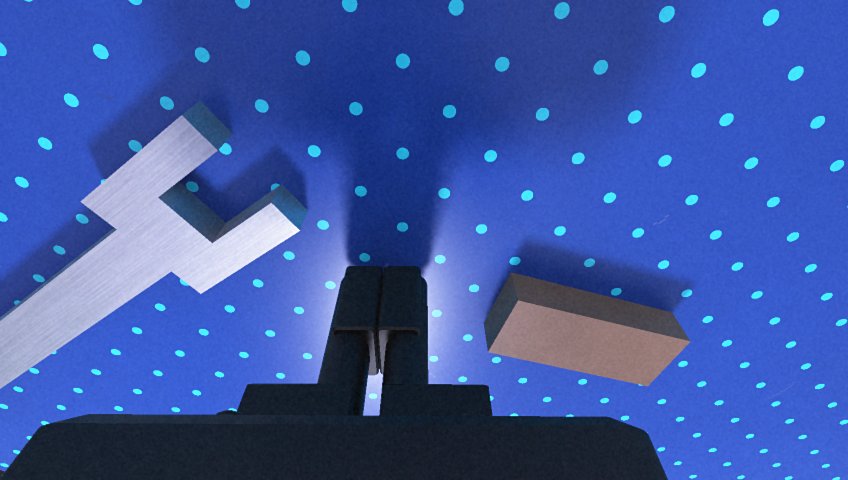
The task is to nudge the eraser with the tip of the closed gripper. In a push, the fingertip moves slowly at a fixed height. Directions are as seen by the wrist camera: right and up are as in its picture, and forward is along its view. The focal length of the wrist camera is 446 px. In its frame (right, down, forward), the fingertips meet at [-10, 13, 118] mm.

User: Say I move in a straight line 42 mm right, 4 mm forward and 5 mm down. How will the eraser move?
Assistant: It slides, and turns clockwise by about 10° (seen from above).

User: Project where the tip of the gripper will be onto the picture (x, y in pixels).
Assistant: [538, 306]

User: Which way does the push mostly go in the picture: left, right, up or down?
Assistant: right

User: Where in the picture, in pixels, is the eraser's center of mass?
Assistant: [582, 331]
